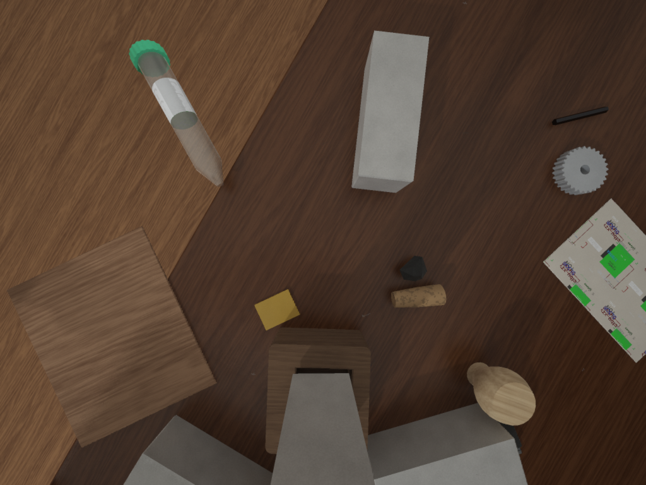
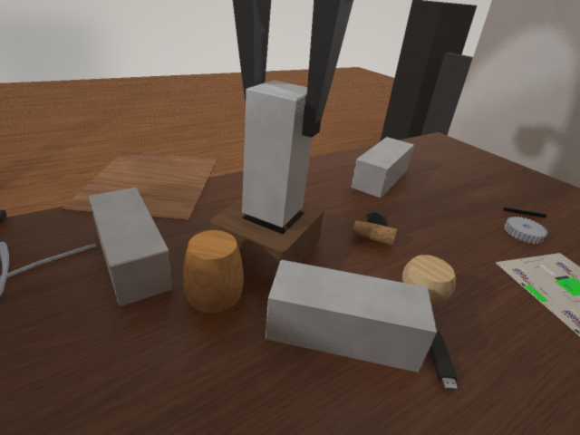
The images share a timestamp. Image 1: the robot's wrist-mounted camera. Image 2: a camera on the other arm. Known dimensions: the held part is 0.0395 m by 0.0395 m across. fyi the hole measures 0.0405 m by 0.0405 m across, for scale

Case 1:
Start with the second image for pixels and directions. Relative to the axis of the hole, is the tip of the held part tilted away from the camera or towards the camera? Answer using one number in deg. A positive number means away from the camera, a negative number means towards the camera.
0
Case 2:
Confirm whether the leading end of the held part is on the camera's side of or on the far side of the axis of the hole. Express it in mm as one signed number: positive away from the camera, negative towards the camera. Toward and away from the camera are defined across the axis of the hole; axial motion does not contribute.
0.9
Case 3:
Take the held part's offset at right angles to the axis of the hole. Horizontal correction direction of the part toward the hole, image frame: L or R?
R
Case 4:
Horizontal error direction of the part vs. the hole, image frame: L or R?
L
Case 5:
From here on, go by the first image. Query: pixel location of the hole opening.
(323, 397)
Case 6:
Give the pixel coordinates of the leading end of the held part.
(320, 400)
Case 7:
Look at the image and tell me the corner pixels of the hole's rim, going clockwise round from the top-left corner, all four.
(296, 368), (352, 370), (350, 426), (294, 424)
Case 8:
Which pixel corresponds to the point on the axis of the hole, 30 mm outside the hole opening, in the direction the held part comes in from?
(323, 428)
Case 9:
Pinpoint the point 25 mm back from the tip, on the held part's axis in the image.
(321, 426)
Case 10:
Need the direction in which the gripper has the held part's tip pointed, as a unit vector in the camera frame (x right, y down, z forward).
[-0.02, 0.01, 1.00]
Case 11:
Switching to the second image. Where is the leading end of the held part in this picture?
(273, 210)
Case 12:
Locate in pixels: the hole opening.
(274, 215)
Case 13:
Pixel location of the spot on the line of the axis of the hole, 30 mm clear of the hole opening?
(276, 185)
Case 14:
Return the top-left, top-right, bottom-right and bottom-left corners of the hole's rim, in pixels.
(242, 217), (267, 198), (304, 212), (282, 233)
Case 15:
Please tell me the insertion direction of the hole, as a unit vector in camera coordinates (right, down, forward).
[-0.08, 0.84, 0.53]
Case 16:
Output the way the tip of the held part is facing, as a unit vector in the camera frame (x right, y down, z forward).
[-0.09, 0.84, 0.53]
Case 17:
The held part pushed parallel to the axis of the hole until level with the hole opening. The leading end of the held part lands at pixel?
(272, 214)
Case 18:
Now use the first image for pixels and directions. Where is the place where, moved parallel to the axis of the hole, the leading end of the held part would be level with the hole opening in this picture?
(320, 397)
